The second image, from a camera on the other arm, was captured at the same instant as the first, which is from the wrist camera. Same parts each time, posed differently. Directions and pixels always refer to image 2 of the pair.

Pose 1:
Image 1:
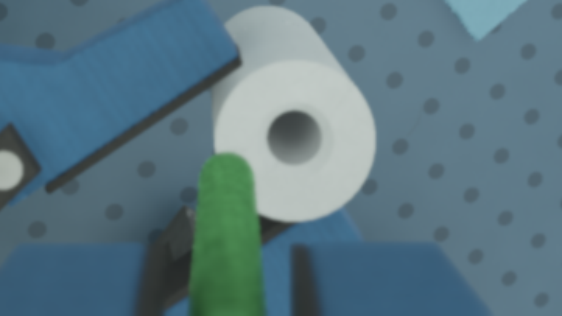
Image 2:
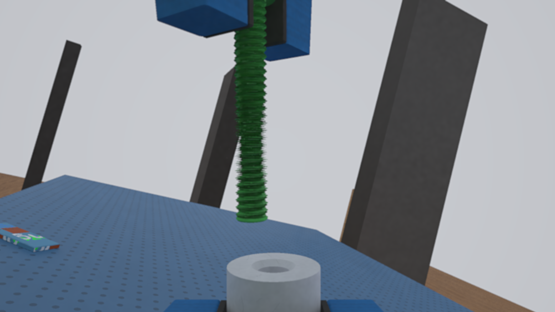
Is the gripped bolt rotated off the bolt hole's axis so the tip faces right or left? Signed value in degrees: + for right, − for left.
1

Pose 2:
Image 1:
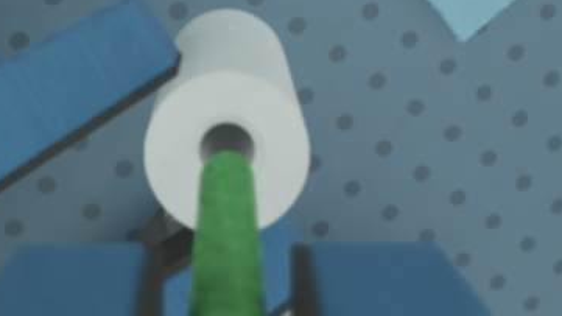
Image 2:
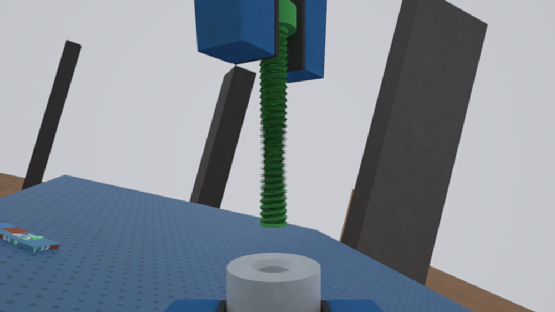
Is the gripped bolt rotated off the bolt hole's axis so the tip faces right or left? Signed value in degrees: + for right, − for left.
0

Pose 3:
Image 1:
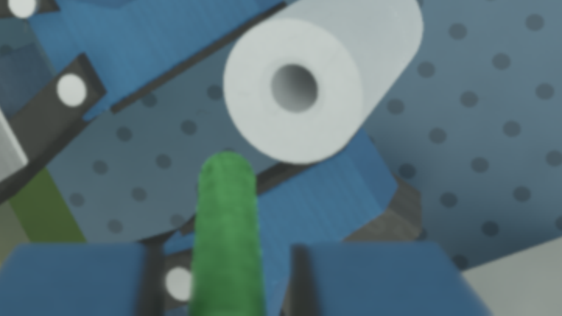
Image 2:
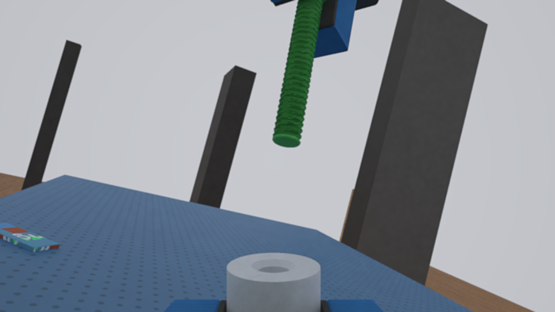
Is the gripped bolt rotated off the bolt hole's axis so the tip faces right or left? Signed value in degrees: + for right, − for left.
-9

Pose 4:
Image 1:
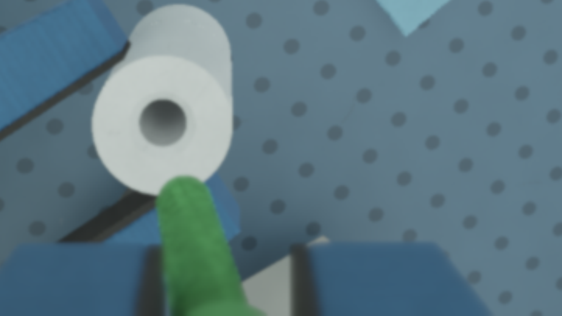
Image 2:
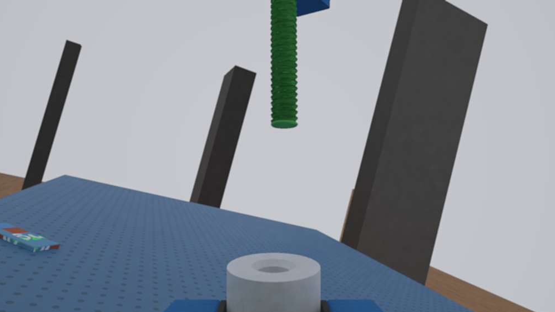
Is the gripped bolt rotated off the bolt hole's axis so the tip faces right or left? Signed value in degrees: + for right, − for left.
0
